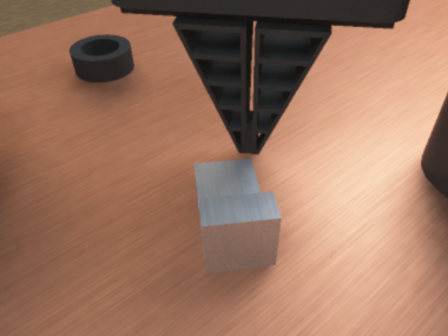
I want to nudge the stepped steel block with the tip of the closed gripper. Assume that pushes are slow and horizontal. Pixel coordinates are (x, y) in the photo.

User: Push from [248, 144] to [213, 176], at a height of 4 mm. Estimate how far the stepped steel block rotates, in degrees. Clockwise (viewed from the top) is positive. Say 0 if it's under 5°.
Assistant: -12
